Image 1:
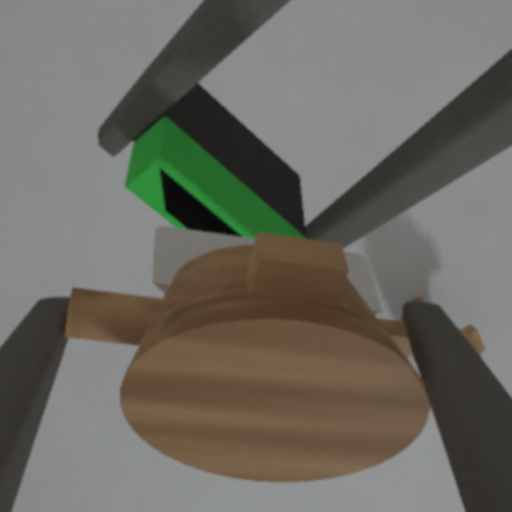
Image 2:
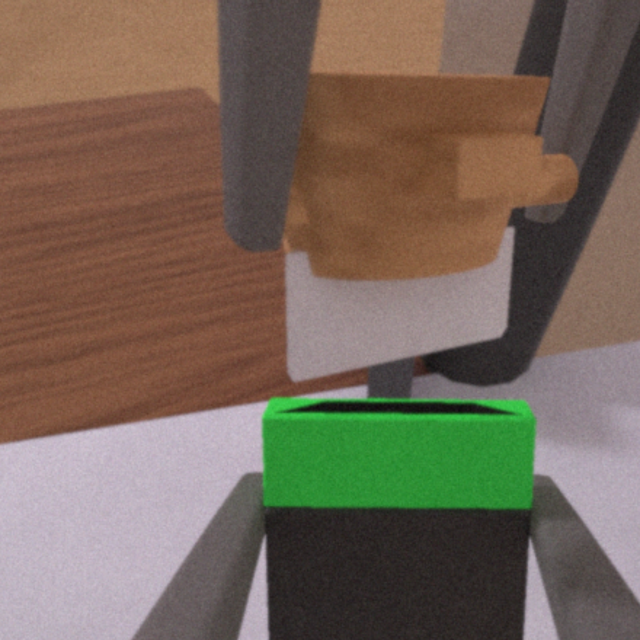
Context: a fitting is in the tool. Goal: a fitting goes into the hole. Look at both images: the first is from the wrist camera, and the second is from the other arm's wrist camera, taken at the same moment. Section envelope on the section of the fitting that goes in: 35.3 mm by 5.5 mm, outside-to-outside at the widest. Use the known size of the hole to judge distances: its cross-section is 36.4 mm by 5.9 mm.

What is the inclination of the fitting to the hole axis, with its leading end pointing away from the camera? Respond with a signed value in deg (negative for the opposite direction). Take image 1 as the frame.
4.3
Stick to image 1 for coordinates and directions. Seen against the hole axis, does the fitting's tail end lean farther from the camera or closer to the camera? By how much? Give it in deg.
4.3° closer
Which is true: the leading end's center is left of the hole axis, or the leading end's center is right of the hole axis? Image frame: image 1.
Right
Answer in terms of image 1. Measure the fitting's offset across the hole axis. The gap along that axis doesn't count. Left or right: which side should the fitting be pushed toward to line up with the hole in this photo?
left
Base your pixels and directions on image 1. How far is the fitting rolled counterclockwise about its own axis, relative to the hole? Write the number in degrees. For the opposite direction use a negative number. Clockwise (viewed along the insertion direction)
34.7
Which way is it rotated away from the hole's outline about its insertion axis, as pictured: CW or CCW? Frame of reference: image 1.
CCW
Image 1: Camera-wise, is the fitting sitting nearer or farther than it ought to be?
nearer
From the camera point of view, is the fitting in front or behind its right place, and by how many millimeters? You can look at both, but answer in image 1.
In front, 5.0 mm
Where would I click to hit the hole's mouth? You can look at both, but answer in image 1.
(221, 238)
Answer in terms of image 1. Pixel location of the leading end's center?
(258, 252)
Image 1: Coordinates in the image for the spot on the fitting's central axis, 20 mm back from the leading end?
(268, 329)
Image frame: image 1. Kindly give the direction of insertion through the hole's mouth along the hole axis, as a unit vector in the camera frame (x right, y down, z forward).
[-0.02, -0.53, 0.85]
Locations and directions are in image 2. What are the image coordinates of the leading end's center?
(394, 351)
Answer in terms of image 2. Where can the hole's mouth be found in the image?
(399, 407)
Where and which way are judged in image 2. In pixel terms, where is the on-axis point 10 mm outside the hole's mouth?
(399, 342)
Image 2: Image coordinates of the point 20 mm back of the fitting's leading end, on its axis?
(399, 203)
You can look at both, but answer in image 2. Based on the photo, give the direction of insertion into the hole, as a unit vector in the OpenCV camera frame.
[-0.01, 0.97, 0.24]
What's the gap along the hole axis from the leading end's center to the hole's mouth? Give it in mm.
10.6 mm
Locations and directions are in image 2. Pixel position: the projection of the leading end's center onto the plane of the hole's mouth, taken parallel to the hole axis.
(394, 426)
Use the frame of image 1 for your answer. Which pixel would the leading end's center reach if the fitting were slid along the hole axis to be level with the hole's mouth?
(257, 215)
